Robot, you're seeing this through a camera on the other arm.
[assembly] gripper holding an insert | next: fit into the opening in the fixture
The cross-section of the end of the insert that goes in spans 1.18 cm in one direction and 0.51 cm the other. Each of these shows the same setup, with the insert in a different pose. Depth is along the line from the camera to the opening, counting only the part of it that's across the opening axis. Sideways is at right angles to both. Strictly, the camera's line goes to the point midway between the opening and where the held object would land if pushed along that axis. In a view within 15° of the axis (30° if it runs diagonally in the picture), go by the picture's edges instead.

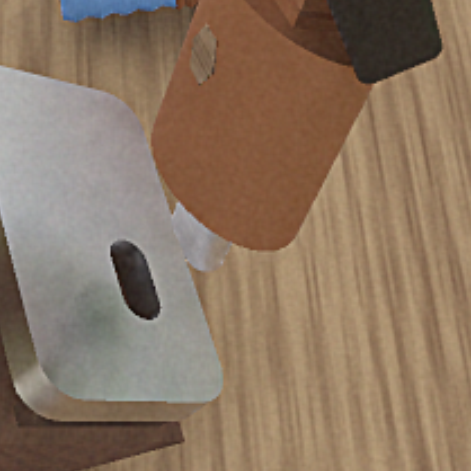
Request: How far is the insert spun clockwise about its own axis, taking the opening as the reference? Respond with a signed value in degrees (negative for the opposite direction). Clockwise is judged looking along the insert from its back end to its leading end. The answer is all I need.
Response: 6

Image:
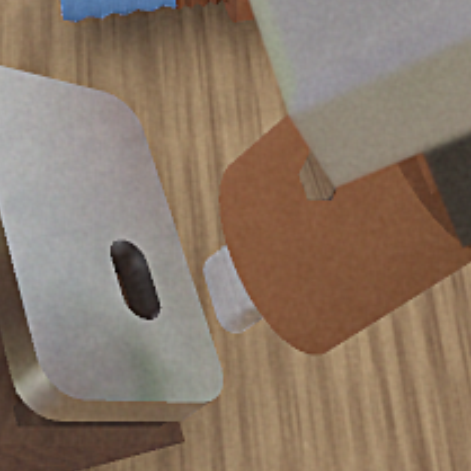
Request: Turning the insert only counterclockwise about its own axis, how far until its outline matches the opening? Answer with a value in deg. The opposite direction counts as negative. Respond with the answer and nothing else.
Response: -1

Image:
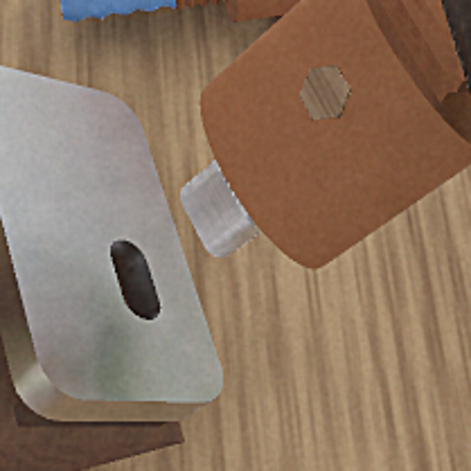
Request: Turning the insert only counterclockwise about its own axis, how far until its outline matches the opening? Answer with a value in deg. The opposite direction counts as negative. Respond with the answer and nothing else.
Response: -14

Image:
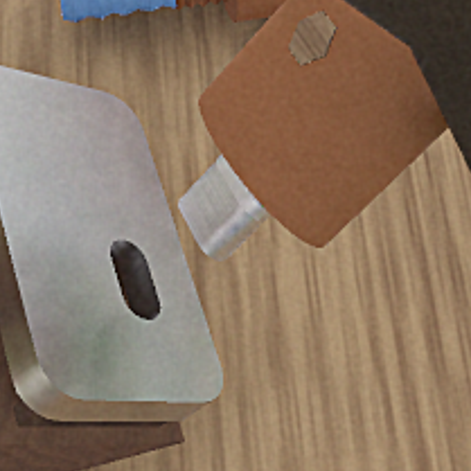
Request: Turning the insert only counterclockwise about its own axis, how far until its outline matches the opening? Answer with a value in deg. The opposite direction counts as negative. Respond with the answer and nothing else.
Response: 5

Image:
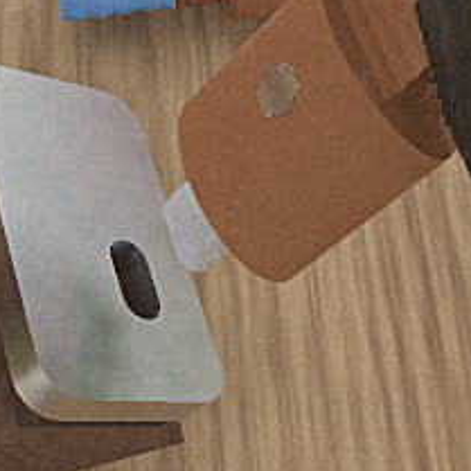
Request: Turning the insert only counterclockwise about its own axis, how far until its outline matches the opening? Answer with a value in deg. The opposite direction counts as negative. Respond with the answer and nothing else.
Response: 0

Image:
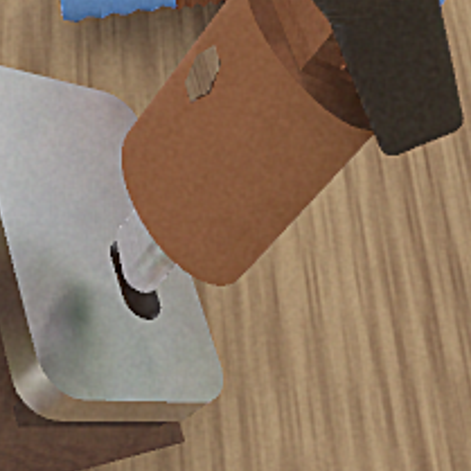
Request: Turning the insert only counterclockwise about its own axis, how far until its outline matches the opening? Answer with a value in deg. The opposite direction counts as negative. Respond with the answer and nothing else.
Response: 14

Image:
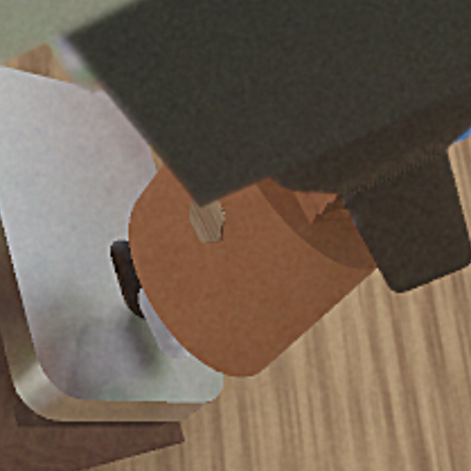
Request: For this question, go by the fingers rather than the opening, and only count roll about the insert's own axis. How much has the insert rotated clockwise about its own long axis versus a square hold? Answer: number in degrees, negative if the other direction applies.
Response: -10
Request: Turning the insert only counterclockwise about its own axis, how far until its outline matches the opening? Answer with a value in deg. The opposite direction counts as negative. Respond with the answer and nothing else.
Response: -10
